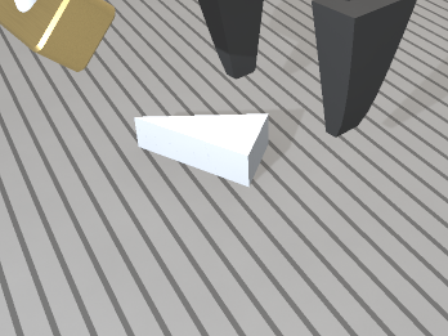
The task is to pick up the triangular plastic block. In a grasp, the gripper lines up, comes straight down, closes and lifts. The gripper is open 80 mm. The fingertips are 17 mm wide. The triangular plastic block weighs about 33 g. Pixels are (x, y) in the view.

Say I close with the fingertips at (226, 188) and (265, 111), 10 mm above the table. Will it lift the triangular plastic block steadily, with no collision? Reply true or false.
true
